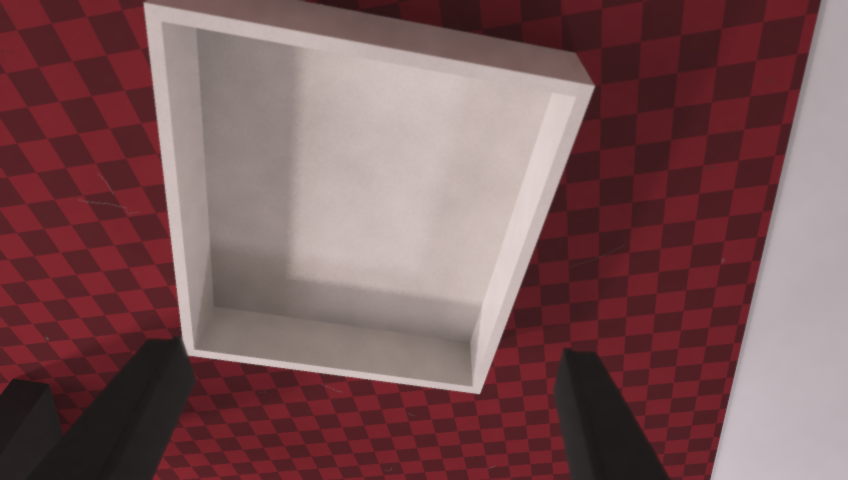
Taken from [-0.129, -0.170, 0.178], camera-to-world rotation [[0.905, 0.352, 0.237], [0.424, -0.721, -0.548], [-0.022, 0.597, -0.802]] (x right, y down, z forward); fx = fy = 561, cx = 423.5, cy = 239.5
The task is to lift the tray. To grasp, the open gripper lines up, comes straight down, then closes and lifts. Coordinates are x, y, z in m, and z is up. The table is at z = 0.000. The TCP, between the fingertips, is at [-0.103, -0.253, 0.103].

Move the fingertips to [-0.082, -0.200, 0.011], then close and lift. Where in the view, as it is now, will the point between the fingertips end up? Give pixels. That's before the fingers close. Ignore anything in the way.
[541, 25]

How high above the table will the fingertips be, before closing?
0.011 m

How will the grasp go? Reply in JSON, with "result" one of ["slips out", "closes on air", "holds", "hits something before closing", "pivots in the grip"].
{"result": "hits something before closing"}
